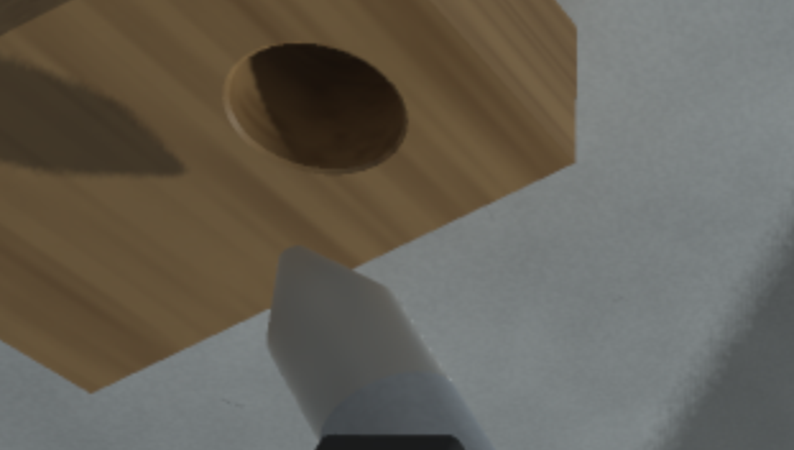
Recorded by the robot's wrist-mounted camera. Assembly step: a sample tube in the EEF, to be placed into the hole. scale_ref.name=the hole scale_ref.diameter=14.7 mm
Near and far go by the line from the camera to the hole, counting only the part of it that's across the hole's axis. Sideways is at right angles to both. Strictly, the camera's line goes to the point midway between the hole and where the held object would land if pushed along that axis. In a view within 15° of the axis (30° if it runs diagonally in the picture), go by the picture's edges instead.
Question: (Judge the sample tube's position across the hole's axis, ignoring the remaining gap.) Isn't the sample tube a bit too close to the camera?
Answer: No
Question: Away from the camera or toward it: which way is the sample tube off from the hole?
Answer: away
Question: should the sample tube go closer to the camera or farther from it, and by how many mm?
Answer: closer to the camera, 11.7 mm
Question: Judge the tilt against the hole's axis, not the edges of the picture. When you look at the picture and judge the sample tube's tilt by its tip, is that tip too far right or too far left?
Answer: The tip is too far left.
